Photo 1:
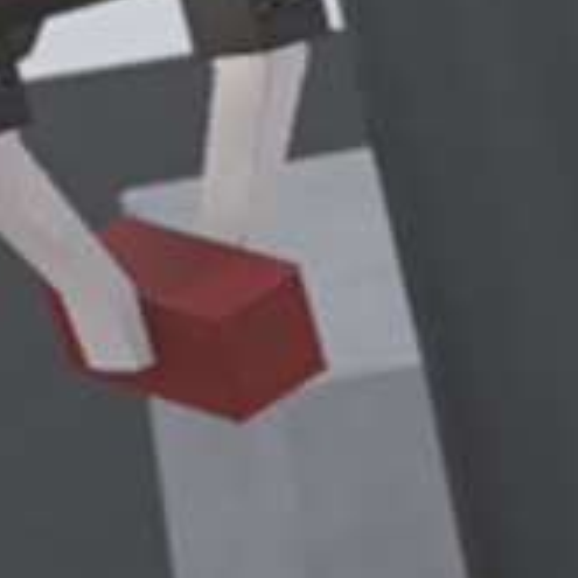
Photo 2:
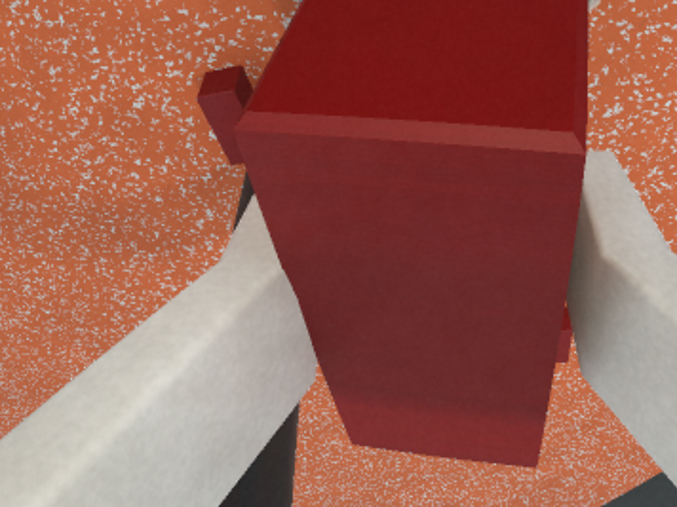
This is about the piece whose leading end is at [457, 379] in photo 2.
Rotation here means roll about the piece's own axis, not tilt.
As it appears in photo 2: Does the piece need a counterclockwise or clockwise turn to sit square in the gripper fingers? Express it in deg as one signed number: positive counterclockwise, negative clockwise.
10

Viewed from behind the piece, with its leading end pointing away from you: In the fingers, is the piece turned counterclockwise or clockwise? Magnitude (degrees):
10° clockwise

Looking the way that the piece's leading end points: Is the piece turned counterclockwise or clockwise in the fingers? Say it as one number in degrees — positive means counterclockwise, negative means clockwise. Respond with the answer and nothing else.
-10

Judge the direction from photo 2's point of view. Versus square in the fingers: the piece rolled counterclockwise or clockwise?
Clockwise

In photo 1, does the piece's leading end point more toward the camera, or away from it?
Toward
